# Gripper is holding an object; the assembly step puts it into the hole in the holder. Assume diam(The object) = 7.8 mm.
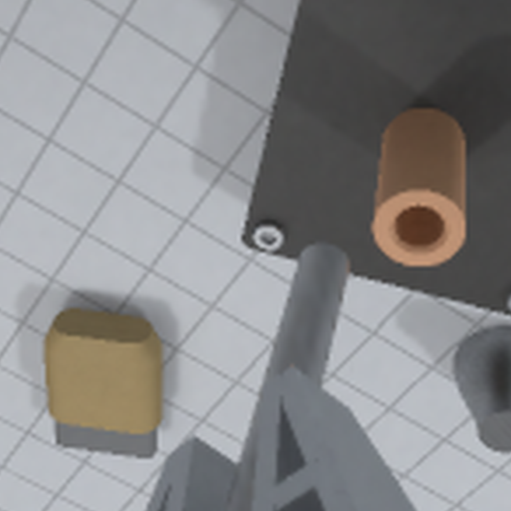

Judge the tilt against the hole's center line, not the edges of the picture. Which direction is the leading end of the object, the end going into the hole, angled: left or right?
right
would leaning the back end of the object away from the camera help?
no
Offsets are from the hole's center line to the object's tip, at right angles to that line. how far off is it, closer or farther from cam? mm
closer, 8.5 mm
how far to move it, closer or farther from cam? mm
farther, 8.5 mm
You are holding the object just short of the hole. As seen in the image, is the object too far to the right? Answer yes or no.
No
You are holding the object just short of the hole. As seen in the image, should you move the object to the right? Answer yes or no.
Yes
